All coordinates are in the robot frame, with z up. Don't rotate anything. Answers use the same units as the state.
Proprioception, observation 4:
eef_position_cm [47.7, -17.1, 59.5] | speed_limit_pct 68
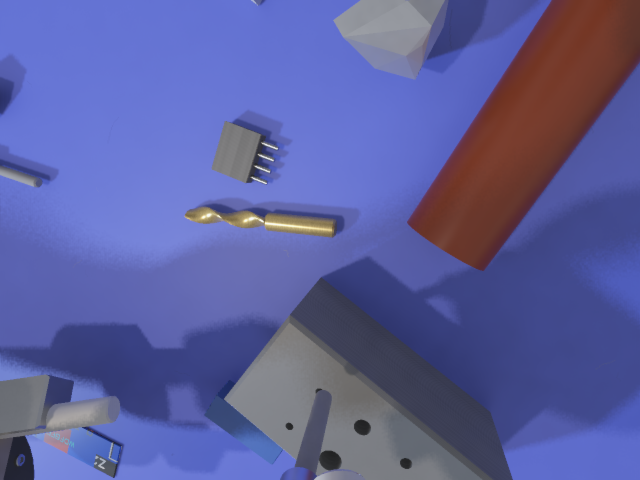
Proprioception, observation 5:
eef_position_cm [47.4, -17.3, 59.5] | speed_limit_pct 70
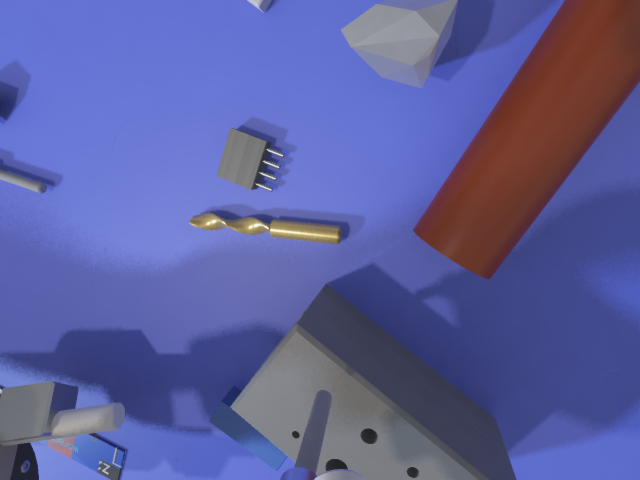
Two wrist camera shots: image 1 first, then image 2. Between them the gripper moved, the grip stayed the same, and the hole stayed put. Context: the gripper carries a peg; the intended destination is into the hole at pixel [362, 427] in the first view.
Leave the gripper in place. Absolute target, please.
[47.4, -17.3, 59.5]
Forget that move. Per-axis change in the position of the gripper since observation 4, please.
[-0.3, -0.2, 0.0]
